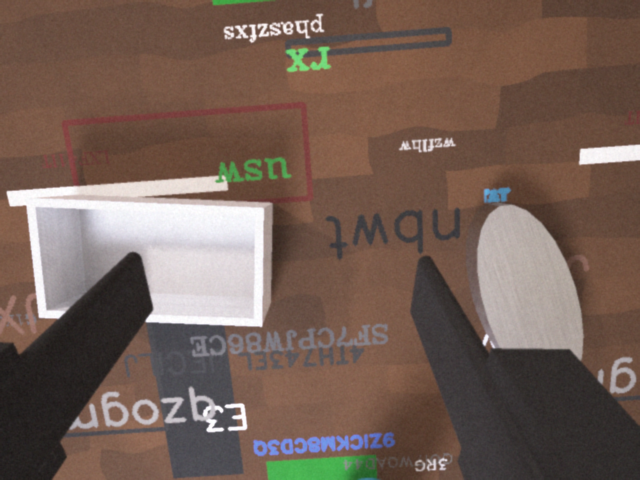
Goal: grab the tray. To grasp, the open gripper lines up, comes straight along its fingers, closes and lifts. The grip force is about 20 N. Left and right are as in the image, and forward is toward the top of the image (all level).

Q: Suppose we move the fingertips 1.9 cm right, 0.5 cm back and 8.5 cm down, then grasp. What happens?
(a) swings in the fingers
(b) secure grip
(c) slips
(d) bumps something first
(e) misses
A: b

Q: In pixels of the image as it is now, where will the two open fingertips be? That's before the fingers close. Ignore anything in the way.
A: (254, 244) and (405, 246)

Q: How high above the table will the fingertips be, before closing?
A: 1.6 cm

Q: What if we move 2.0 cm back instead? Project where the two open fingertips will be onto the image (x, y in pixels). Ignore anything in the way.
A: (154, 339) and (410, 342)

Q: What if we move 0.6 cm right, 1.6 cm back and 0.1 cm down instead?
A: (172, 327) and (427, 330)
